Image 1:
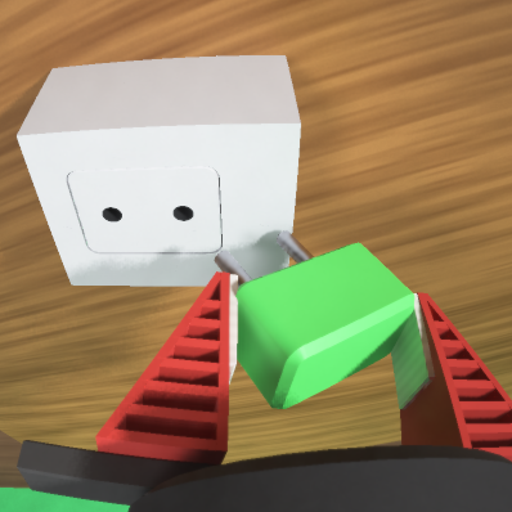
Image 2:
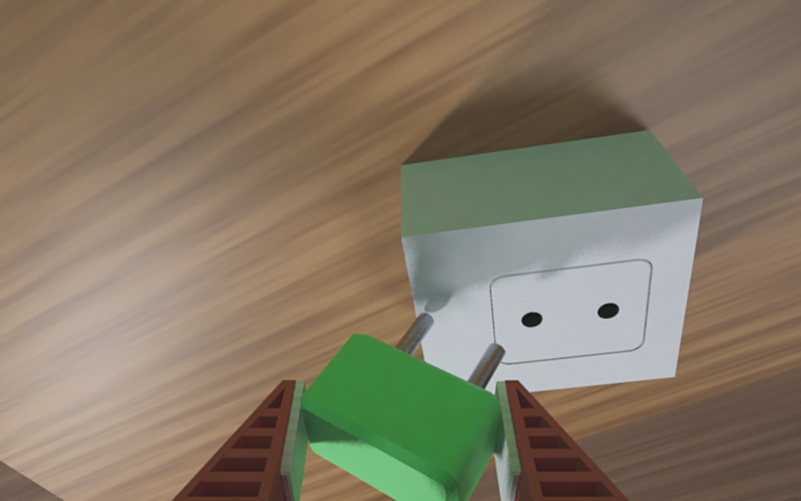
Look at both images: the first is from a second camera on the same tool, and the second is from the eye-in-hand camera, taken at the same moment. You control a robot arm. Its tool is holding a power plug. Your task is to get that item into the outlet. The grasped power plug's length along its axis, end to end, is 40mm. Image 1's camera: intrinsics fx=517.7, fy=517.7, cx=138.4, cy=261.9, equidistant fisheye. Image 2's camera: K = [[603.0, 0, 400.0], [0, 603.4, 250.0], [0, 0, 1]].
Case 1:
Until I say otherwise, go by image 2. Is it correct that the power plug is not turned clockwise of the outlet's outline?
No
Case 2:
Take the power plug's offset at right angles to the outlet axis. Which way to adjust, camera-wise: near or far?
Far.
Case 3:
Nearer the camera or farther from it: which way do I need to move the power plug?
Farther from it.
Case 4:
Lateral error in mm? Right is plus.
-26.6 mm
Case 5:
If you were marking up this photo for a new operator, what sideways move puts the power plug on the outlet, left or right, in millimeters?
Right, 26.6 mm
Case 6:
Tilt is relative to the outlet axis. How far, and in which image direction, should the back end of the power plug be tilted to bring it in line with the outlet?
32° to the right
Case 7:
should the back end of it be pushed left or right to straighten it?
right
